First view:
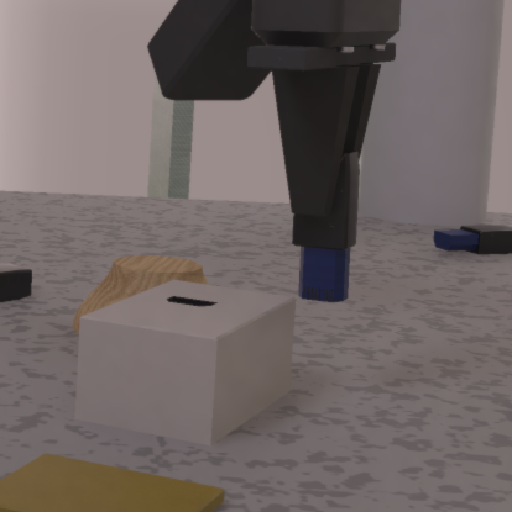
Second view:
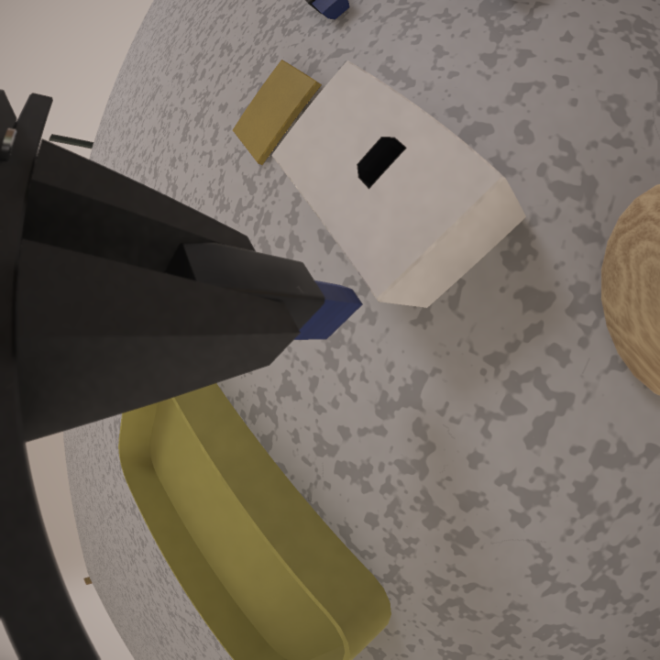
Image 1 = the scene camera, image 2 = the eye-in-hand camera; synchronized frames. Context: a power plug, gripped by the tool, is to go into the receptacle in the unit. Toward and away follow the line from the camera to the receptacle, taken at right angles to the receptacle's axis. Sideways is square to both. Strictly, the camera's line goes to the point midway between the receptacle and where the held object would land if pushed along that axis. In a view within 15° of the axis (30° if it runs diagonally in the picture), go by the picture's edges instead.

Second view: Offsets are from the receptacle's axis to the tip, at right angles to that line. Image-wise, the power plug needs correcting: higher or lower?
Higher
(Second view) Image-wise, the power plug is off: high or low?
Low
